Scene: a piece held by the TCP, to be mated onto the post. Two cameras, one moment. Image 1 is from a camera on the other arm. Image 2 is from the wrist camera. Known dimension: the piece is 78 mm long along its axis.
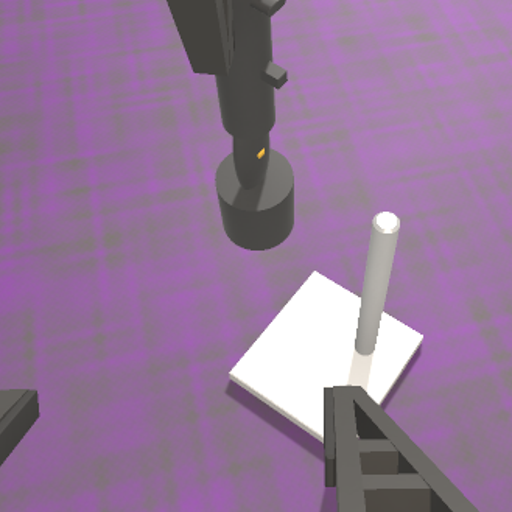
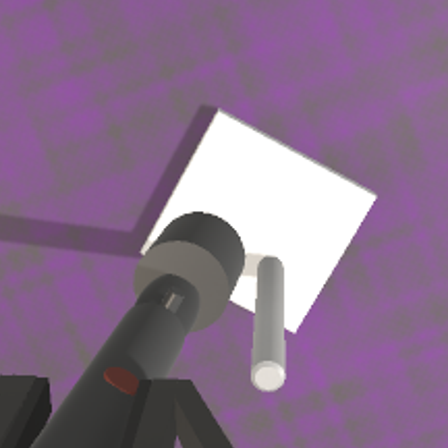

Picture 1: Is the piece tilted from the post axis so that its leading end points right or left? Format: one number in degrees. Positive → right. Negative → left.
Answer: 0
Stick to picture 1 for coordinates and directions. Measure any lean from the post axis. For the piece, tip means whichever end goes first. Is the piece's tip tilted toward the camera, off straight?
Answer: No.
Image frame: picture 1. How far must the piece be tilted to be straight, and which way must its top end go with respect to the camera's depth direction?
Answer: 7 degrees, top end away from the camera
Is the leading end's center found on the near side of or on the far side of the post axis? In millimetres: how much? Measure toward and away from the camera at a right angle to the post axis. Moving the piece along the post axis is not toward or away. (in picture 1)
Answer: Near side, 10 mm
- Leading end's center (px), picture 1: (258, 219)
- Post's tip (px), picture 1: (386, 220)
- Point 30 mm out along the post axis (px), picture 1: (402, 131)
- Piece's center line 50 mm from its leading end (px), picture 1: (242, 59)
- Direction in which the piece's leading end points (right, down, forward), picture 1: [-0.04, 0.54, 0.84]
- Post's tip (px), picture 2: (267, 378)
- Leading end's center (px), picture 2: (201, 254)
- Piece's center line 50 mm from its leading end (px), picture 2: (124, 379)
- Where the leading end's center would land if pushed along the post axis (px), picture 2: (205, 236)
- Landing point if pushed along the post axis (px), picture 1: (260, 247)
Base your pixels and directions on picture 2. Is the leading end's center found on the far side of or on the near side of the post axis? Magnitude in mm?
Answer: Near side, 27 mm
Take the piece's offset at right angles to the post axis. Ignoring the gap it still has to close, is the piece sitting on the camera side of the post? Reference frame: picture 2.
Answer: Yes
